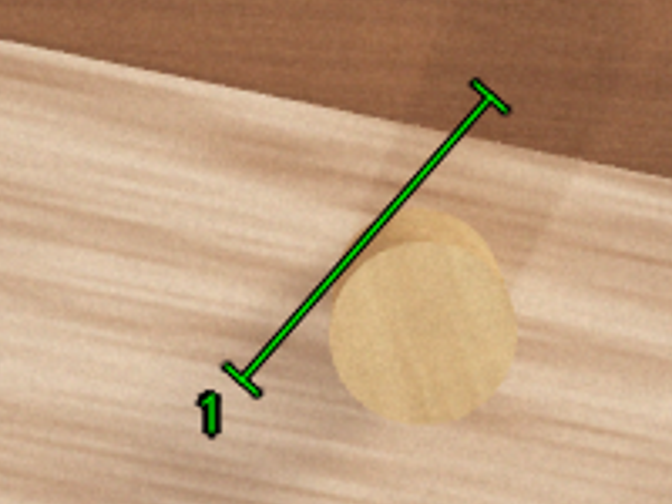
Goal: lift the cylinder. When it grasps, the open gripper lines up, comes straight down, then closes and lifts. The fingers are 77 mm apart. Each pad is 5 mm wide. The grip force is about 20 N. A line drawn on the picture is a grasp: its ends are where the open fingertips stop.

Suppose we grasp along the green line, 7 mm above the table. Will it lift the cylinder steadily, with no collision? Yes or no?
No
